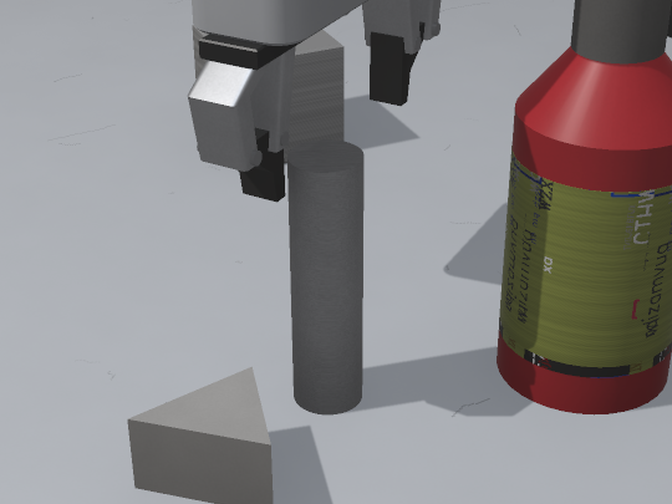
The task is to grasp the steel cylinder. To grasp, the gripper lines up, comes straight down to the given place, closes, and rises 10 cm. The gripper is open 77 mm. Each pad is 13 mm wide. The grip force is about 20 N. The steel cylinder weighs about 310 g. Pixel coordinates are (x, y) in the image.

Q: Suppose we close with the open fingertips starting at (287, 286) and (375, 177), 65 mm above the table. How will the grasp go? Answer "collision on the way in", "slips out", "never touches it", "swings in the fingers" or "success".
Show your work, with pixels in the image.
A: Way in: clear.
The fingers overlap it by 26 mm from their tips.
Width at the pads: 23 mm
Once gripped, the pads press on it head-on.
Weight: about 310 g
Center of mass: (326, 281), 2 mm horizontally from the middle of where it's gripped
The pads can hold that.
Answer: success
